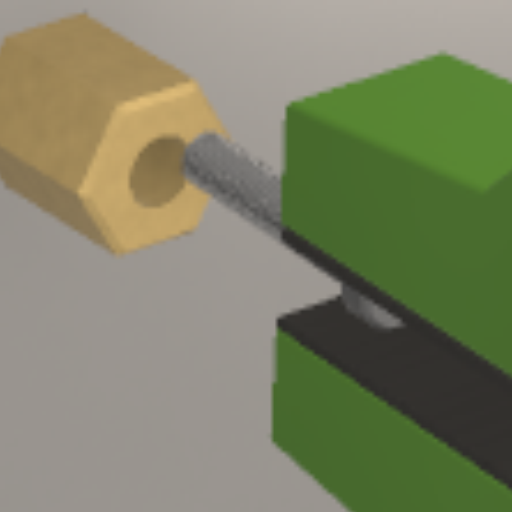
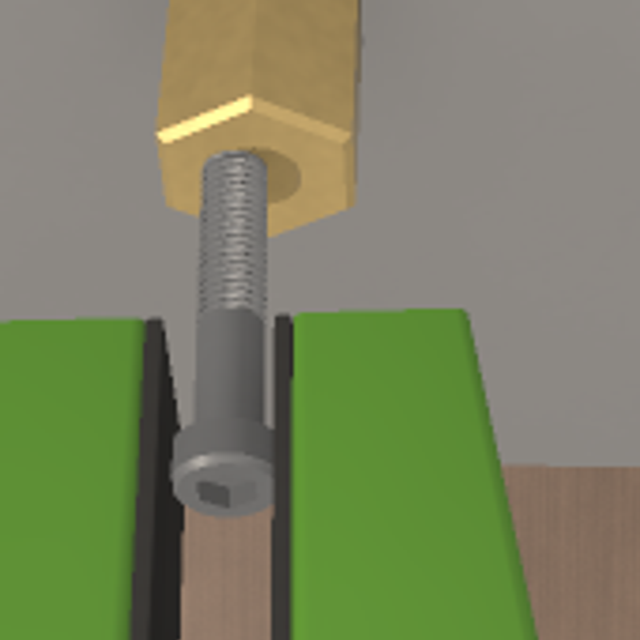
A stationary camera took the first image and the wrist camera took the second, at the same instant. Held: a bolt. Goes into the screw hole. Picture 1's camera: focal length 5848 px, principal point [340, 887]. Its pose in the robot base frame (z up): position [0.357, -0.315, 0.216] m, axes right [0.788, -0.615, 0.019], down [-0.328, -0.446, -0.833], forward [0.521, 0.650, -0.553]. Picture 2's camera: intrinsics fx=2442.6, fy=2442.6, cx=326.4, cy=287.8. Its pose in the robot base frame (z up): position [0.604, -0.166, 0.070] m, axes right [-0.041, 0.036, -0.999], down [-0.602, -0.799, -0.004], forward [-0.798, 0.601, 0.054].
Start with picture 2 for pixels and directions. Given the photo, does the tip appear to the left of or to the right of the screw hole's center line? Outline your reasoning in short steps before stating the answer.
Tip at [234, 169], screw hole at [256, 176]
Gap along the axis ≈ 1.1 mm
Pushed straight in, it lands at [236, 150]
Its miss has a component of 22.5 px to the left
Scale that way ≈ 22.39 px/mm
Offset = 22.5 / 22.39 = 1.0 mm
Answer: left
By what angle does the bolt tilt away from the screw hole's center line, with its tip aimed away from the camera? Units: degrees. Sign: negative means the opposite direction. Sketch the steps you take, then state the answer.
Tip at [234, 169]
10 mm back along its center line: [230, 354]
If it were straight, that would be at [220, 354]
The difference has a component of 0.5 px nearer to the camera
At about 13.86 px/mm, that's 0.5 / 13.86 = 0.0 mm
Its rear end leans asin(0.0 / 10) = 0° that way
Answer: 0
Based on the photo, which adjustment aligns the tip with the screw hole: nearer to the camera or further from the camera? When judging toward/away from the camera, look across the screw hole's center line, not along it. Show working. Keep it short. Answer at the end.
Picture 2: tip at [234, 169], screw hole at [256, 176]
Picture 1: tip at [202, 156], screw hole at [160, 171]
Let g be the gap along the axis, d the offset away from picture 2's camera, and s the offset to the right in picture 2
s ≈ -1.0 mm
In picture 2 it looks -0.3 mm out along the axis: 0.77 g + 0.64 d = -0.3
In picture 1 it looks 1.4 mm out along the axis: 0.7 g - 0.6 d + 0.4 s = 1.4
Solving: g = 1.1 mm, d = -1.8 mm
Answer: further
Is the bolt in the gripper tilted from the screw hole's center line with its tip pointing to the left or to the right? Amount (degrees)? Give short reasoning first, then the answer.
Tip at [234, 169]
10 mm back along its center line: [230, 354]
If it were straight, that would be at [220, 354]
The difference has a component of 9.8 px to the right
At about 24.02 px/mm, that's 9.8 / 24.02 = 0.4 mm
Its rear end leans asin(0.4 / 10) = 2° that way, so its tip points to the left
Answer: left, 2°
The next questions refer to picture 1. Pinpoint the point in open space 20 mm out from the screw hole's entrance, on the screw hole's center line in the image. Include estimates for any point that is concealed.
[400, 319]
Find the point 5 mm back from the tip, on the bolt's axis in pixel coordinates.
[260, 195]
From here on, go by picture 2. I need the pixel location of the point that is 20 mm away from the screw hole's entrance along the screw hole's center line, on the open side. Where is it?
[230, 561]
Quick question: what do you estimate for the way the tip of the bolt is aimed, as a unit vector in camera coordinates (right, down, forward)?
[-0.01, -0.80, 0.60]
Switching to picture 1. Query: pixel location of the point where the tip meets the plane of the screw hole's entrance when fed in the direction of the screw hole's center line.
[189, 148]
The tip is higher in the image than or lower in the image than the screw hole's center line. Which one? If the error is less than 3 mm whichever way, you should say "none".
none
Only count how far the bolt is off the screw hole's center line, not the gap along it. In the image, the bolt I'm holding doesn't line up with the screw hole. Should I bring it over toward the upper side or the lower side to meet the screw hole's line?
lower
